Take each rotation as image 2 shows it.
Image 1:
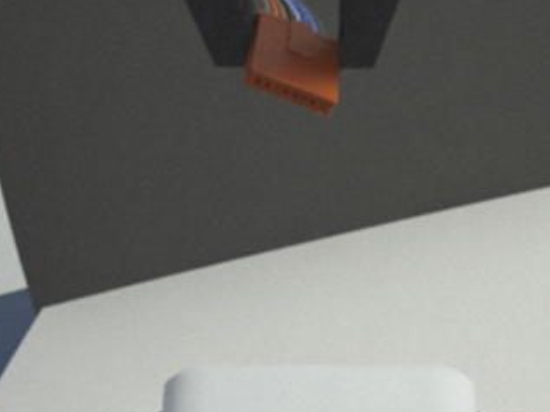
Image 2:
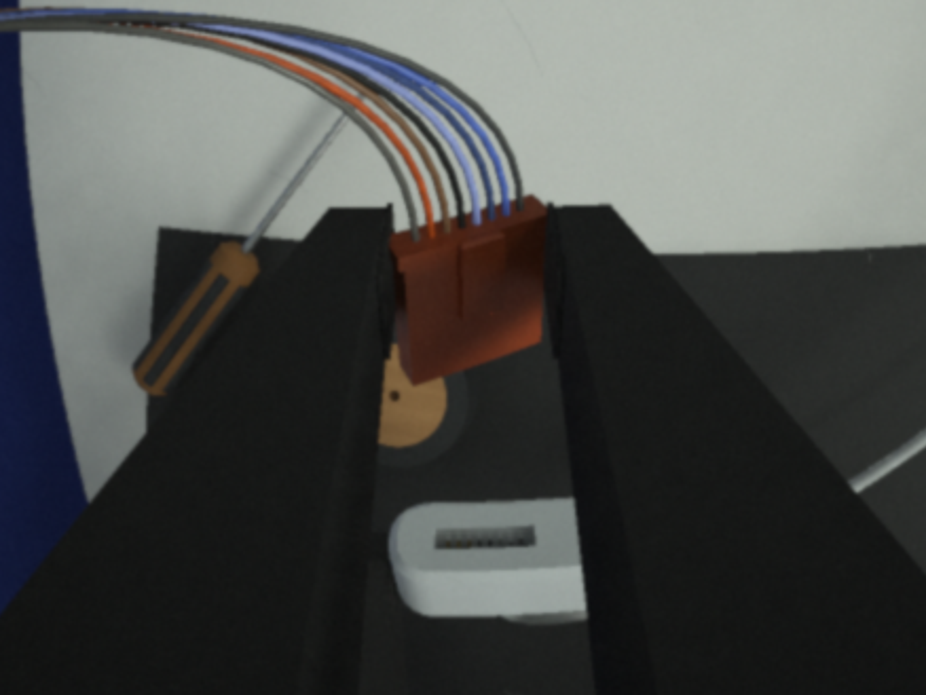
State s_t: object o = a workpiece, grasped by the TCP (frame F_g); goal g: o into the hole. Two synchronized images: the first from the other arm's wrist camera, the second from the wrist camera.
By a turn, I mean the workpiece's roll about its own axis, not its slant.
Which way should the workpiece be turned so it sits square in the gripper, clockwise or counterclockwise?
Clockwise
